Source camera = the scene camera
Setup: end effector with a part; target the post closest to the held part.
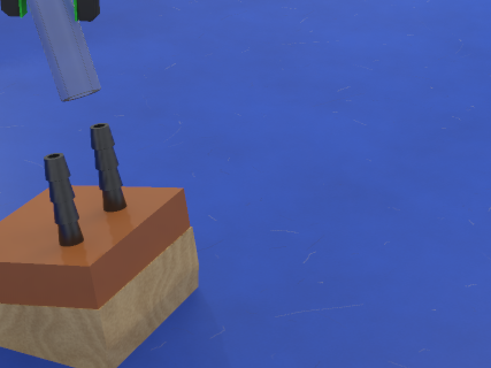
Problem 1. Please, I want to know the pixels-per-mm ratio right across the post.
3.1
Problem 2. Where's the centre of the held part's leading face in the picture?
(81, 95)
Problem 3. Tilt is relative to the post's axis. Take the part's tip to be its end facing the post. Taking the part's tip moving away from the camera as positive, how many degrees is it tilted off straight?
-9°
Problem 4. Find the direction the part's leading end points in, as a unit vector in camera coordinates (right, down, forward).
[0.28, 0.92, 0.26]
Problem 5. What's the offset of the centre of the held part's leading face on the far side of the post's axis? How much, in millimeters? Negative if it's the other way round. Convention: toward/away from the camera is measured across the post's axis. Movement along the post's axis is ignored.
7
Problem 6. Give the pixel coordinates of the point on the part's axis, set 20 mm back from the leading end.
(61, 36)
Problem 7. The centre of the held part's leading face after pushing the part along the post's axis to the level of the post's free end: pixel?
(86, 122)
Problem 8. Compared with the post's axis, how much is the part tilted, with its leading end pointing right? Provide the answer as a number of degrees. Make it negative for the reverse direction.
7
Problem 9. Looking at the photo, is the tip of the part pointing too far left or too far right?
It's pointing too far right.
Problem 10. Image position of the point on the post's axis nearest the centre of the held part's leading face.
(94, 98)
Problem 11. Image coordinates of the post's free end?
(99, 125)
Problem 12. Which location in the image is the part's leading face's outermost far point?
(81, 93)
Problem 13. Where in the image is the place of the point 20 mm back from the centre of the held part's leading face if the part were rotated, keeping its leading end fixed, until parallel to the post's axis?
(69, 36)
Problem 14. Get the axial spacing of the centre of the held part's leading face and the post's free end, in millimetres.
9
